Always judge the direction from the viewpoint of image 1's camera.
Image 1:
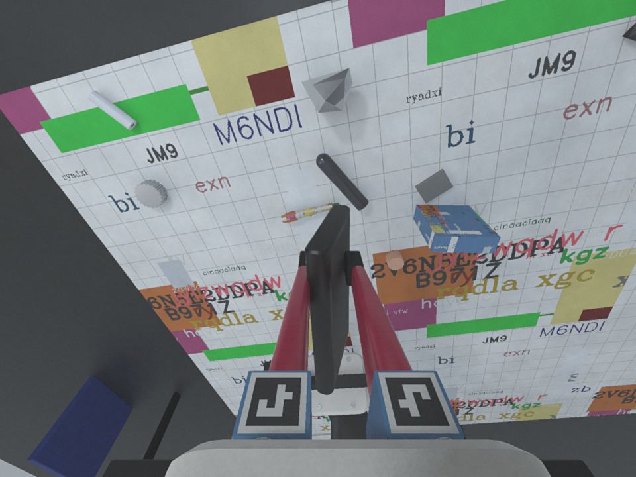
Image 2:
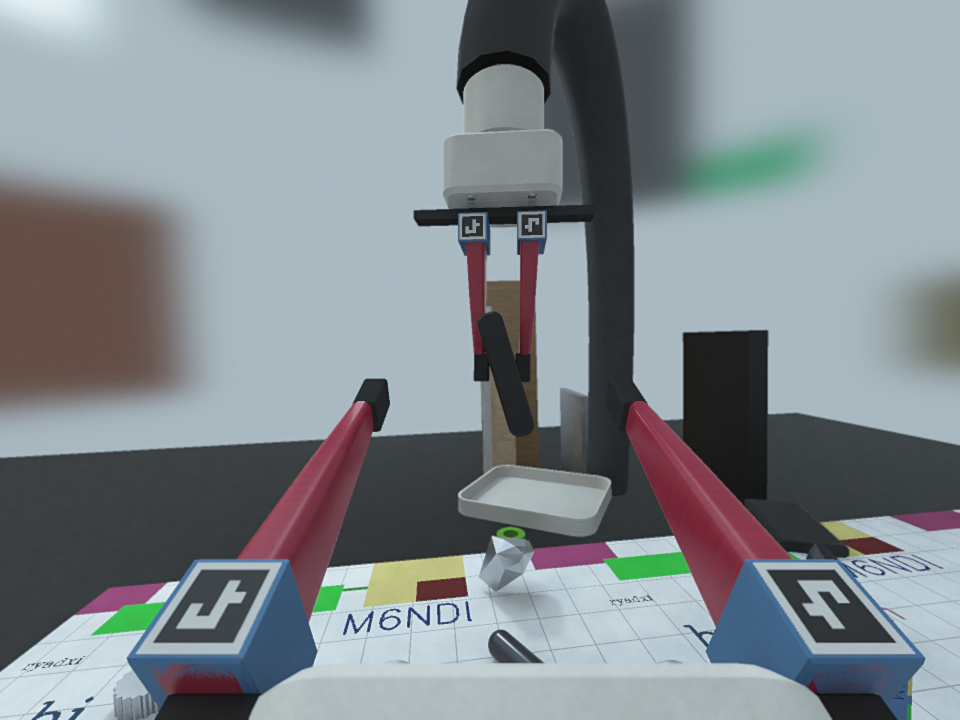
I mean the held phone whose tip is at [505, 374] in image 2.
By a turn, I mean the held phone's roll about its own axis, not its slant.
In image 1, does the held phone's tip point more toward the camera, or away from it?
away
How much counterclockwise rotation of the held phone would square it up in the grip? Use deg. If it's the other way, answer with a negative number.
17
